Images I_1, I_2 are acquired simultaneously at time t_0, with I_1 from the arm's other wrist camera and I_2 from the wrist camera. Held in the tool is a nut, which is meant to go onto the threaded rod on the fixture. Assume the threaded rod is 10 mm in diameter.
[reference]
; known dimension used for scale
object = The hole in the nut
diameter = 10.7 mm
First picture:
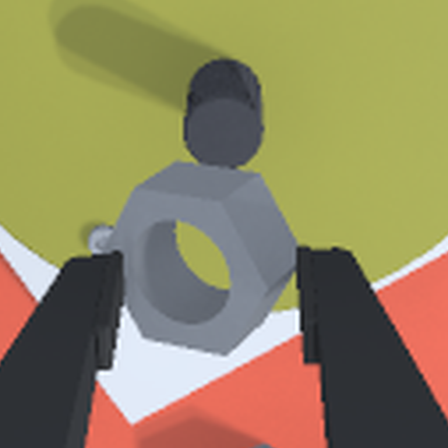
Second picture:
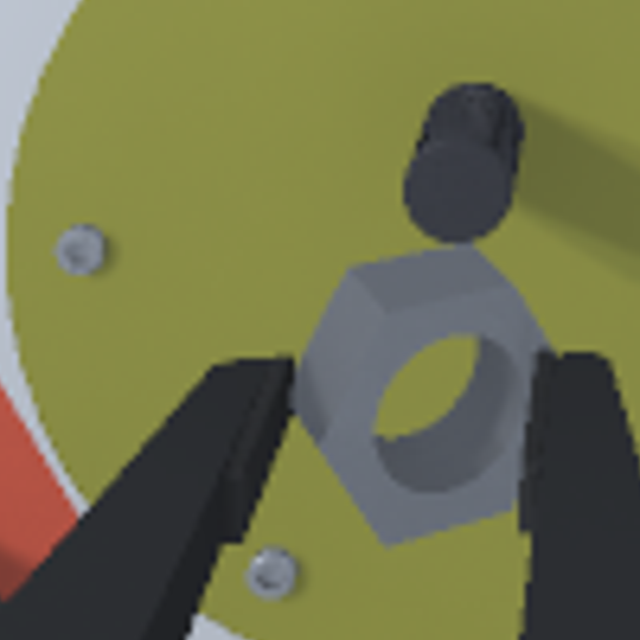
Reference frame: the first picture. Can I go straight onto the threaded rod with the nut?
No. Tilt the nut's rear end 27° right, pivoting on its leading end. Then guide it straight on.
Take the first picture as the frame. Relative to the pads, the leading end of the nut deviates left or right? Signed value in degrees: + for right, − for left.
+27
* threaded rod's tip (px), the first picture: [223, 134]
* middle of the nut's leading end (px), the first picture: [221, 240]
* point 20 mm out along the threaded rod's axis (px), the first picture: [221, 196]
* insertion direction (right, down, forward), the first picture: [0.00, -0.36, 0.93]
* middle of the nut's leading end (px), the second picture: [407, 361]
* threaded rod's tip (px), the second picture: [457, 192]
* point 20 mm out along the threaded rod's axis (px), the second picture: [430, 286]
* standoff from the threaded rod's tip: 32.4 mm
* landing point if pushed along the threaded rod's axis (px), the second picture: [454, 194]
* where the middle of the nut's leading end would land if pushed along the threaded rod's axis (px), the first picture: [225, 132]
